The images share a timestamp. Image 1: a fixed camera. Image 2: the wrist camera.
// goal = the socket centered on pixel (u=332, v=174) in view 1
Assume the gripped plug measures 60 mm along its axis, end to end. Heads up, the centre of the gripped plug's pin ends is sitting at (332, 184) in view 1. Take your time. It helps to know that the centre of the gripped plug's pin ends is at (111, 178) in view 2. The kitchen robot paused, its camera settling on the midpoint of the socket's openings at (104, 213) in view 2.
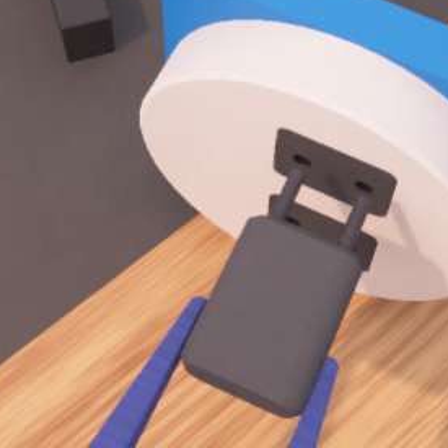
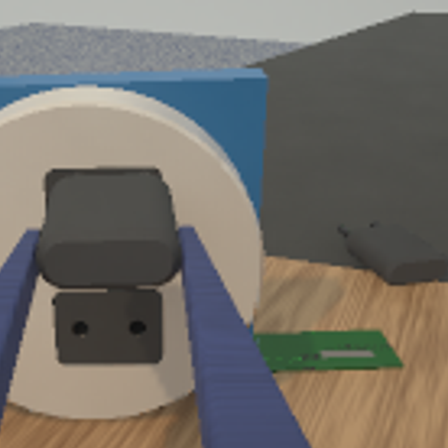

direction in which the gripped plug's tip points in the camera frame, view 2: [0.02, -0.44, 0.90]
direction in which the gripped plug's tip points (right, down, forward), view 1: [0.39, -0.75, 0.54]
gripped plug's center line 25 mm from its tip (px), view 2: (110, 208)
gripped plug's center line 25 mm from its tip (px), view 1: (295, 265)
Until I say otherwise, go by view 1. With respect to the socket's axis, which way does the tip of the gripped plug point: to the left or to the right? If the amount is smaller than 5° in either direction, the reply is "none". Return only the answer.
none
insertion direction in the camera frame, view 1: [0.40, -0.74, 0.53]
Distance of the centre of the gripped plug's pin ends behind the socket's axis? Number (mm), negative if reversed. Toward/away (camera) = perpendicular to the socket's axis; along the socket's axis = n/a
-14.6
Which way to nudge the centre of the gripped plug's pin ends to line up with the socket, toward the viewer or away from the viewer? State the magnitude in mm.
14.6 mm away
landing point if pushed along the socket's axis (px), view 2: (111, 167)
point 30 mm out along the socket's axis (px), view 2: (101, 251)
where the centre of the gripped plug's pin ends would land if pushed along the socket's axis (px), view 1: (346, 154)
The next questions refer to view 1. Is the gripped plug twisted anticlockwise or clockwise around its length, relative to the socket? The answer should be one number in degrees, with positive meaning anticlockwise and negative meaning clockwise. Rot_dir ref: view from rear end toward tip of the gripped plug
0
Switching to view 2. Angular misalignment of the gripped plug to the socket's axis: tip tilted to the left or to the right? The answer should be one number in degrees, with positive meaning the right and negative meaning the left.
-1
